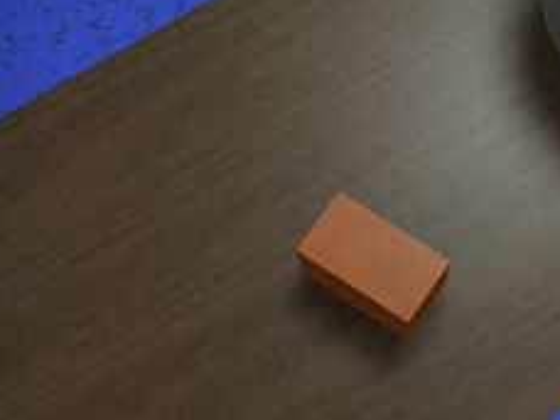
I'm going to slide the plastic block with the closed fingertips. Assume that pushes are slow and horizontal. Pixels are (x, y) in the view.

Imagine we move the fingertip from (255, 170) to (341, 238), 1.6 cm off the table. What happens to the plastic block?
It slides along with almost no turn.
